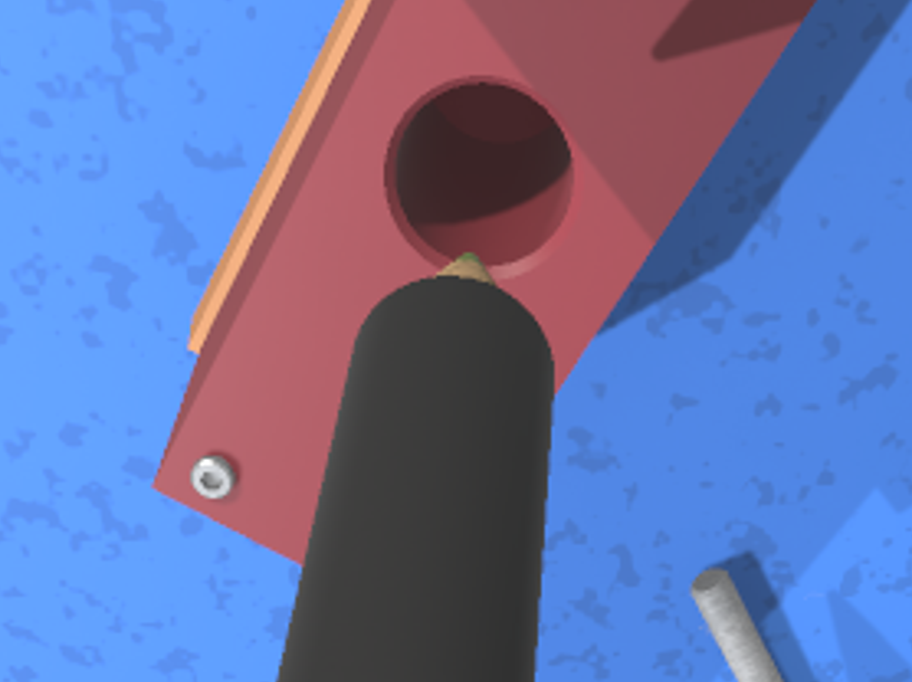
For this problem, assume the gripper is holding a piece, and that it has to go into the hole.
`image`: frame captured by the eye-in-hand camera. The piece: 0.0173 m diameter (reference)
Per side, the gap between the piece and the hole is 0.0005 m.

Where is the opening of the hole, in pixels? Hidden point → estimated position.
(483, 182)
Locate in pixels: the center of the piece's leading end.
(469, 261)
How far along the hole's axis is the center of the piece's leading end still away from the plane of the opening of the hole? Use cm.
2.08 cm
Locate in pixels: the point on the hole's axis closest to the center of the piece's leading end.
(470, 273)
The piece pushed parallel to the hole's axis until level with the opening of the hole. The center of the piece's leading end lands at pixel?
(482, 171)
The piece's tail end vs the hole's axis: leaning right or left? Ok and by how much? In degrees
0°
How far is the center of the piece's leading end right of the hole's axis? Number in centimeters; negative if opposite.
-0.02
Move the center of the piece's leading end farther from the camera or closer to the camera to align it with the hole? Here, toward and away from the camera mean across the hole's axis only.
Farther
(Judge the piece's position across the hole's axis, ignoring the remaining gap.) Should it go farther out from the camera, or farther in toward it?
Farther out from the camera, 1.1 mm.
